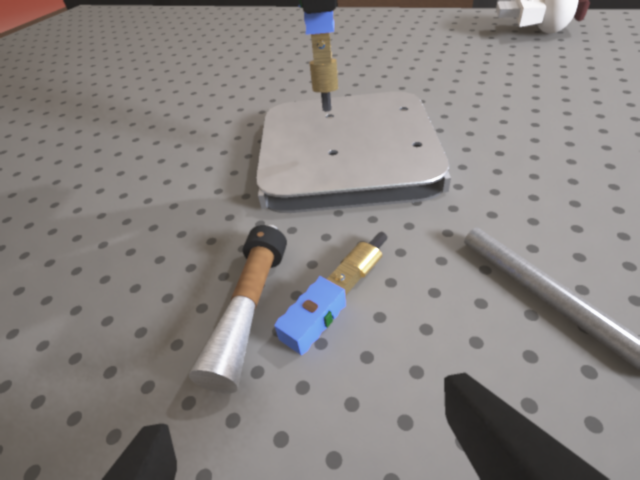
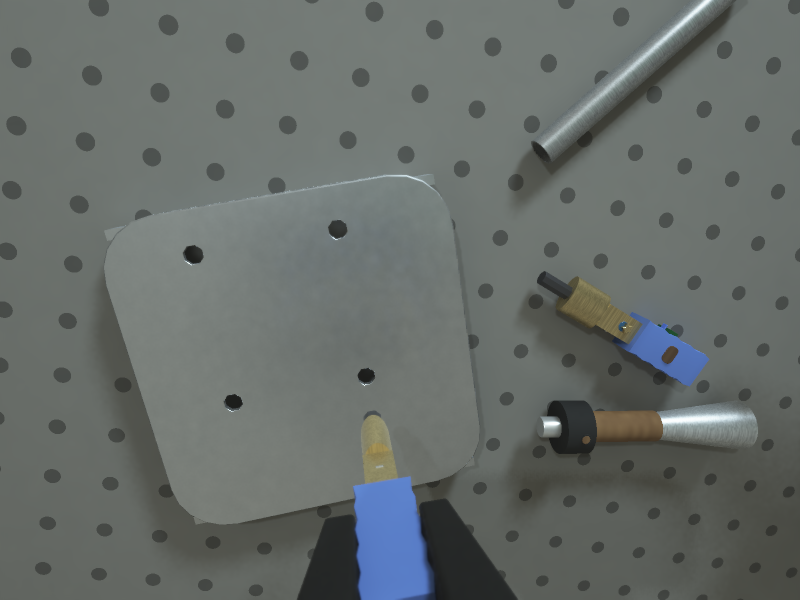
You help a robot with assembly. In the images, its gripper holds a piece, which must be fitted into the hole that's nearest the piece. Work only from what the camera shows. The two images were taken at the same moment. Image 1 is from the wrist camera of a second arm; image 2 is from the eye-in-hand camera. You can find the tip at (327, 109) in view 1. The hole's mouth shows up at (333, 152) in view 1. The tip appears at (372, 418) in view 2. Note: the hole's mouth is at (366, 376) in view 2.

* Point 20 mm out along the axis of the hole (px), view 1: (330, 120)
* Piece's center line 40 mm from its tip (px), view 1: (319, 25)
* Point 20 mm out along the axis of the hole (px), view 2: (370, 403)
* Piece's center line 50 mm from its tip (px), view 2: (391, 549)
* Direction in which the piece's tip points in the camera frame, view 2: [-0.12, -0.24, 0.96]
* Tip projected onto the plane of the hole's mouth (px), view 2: (367, 380)
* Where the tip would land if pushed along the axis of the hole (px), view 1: (330, 152)

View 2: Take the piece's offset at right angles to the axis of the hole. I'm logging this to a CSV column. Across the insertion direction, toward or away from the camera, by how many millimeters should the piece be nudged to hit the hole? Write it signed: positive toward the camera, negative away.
1

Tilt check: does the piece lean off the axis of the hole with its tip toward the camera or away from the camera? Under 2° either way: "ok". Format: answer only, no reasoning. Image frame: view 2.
ok
